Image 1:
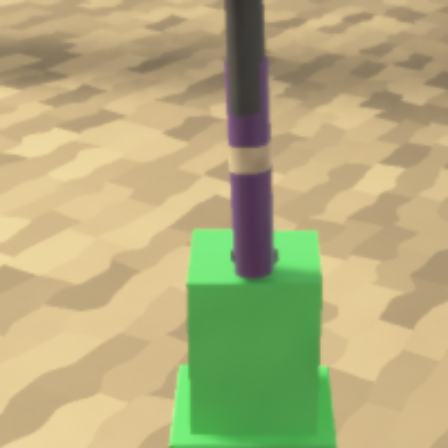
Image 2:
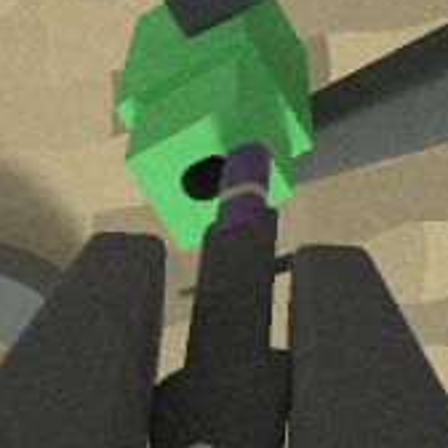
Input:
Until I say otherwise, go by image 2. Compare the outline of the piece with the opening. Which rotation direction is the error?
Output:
Clockwise

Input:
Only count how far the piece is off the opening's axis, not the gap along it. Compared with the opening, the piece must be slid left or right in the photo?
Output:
Left

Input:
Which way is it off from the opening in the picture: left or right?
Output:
Right

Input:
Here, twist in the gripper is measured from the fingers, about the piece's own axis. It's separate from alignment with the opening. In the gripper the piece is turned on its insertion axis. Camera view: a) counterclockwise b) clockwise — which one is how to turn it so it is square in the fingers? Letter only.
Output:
b

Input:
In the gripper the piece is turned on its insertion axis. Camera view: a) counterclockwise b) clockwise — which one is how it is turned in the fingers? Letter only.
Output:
a

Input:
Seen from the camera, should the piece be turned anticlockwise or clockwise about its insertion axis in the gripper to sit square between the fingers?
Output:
Clockwise

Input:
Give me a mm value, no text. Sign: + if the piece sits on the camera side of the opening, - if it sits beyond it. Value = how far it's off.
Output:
2.1

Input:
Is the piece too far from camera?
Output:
No

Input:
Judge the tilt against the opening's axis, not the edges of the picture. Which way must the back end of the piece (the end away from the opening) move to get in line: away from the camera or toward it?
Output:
Toward it

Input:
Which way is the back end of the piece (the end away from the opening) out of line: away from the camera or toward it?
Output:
Away from the camera

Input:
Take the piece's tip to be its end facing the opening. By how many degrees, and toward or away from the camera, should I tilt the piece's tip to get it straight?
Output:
4 degrees, away from the camera.

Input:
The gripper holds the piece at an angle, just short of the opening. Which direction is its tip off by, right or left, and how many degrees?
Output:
Right, 2 degrees

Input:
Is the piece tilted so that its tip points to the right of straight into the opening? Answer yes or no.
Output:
yes

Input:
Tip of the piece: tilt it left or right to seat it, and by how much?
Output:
Left by 2°
